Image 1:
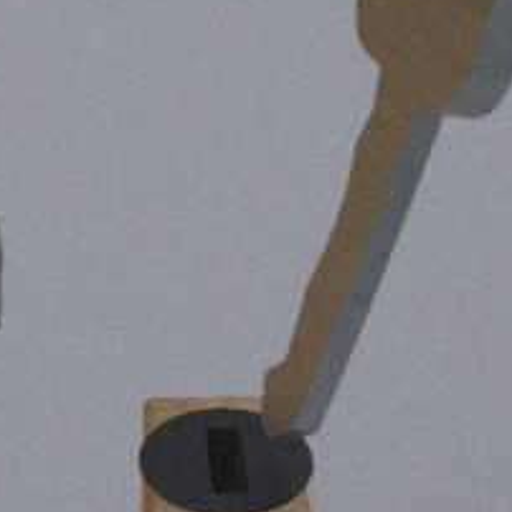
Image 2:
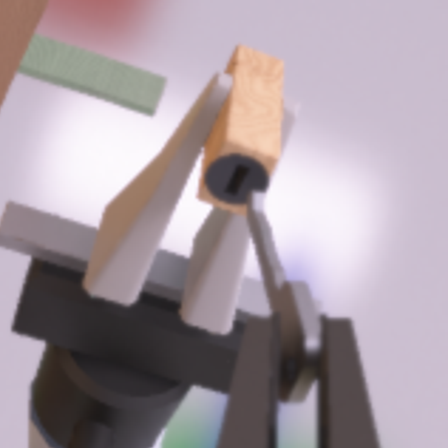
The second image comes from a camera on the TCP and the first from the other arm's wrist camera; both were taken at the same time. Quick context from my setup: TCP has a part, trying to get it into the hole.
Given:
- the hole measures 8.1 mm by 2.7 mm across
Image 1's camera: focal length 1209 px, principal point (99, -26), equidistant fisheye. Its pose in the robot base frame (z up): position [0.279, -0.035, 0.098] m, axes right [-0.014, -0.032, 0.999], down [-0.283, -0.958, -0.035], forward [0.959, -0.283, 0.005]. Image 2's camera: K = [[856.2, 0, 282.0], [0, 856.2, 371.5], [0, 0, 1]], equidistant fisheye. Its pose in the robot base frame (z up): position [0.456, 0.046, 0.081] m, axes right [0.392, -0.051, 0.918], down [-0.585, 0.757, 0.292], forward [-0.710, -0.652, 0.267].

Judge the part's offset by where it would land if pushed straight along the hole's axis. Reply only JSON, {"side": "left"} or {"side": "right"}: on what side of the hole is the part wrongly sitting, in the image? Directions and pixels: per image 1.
{"side": "right"}
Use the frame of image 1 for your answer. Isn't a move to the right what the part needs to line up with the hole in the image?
No
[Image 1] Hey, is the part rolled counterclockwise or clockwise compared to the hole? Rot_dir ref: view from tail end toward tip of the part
counterclockwise
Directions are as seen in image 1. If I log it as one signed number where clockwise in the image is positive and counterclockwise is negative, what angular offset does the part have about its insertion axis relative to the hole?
-9°
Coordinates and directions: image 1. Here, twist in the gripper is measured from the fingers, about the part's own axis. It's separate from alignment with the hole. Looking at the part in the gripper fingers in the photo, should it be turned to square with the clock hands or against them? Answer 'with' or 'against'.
against
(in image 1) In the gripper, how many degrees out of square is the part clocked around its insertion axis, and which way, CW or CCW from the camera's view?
15° CW
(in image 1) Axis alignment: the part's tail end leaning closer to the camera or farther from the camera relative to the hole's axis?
farther
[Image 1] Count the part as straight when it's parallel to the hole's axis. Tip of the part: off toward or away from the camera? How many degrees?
Toward, 3°
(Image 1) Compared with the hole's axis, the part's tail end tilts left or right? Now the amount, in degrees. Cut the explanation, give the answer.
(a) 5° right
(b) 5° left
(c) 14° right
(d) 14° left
c
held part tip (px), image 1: (277, 430)
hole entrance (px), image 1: (226, 460)
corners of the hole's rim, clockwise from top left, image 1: (204, 428), (238, 427), (249, 493), (212, 494)
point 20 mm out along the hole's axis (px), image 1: (240, 235)
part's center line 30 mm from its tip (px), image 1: (413, 72)
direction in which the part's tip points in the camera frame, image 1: [-0.25, 0.93, 0.27]
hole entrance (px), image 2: (236, 179)
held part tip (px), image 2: (252, 194)
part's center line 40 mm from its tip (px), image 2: (295, 349)
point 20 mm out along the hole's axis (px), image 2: (230, 243)
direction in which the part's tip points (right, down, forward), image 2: [-0.21, -0.81, 0.55]
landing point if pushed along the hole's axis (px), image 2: (253, 186)
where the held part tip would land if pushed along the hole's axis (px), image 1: (274, 459)
